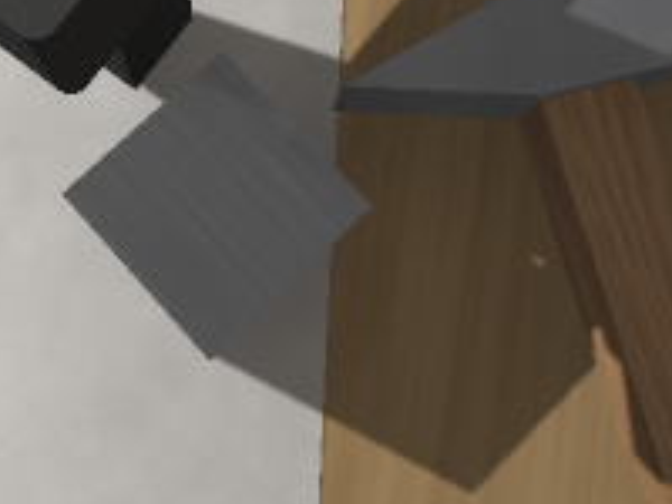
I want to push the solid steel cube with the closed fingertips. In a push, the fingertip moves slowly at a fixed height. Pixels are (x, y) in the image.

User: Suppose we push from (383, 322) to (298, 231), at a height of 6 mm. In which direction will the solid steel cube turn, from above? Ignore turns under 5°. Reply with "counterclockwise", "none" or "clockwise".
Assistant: counterclockwise
